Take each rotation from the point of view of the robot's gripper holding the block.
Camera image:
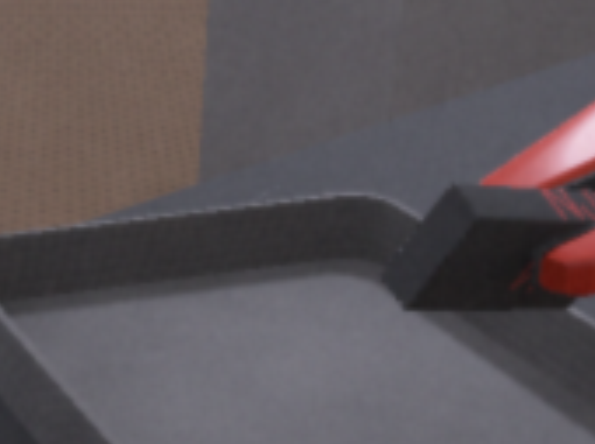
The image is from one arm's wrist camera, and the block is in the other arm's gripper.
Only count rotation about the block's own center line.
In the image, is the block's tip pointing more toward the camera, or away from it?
Toward
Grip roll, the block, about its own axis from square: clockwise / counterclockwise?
Counterclockwise
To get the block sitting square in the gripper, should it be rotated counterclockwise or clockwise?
Clockwise
